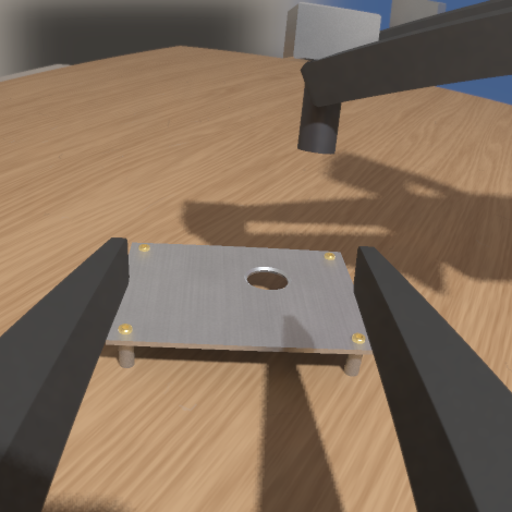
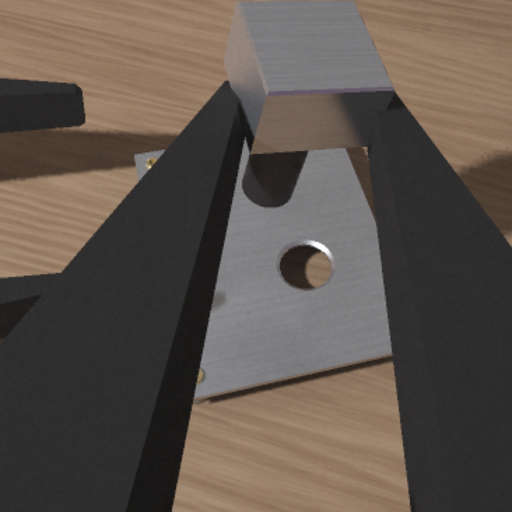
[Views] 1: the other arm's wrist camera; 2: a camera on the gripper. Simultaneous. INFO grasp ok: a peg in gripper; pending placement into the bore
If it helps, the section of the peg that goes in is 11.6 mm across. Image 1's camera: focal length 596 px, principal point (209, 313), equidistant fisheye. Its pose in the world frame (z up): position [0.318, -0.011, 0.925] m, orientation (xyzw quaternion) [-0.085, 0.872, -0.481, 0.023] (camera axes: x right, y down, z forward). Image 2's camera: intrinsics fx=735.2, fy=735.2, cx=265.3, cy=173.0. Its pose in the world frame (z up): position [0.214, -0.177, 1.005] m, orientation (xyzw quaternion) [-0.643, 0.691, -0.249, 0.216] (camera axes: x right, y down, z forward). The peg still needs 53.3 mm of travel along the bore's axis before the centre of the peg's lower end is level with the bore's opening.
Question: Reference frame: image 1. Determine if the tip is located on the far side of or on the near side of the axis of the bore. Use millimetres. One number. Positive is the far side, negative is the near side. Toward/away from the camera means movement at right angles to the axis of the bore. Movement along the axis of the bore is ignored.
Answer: -13.4

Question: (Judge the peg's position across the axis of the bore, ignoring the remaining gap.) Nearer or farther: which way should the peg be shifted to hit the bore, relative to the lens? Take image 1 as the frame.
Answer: Farther

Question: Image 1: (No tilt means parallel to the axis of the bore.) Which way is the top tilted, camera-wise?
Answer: Away from the camera.

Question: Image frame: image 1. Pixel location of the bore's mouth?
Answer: (267, 278)

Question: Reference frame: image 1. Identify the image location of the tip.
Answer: (316, 150)

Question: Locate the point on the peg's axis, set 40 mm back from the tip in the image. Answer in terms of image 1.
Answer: (331, 21)

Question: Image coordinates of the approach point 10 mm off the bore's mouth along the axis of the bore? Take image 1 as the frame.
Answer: (270, 253)

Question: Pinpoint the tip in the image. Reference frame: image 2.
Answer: (267, 186)

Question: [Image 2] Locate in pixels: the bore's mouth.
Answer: (305, 264)

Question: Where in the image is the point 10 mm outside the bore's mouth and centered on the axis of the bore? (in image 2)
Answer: (308, 245)

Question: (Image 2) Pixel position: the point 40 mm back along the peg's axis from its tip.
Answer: (310, 55)

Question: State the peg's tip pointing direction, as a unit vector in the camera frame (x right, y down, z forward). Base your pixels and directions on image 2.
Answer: [-0.19, 0.61, 0.77]

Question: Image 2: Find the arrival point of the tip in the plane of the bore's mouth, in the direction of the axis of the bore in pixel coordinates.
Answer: (262, 302)

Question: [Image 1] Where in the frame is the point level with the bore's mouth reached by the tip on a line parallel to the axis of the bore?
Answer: (297, 300)

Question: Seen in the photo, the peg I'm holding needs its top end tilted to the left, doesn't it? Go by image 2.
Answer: Yes
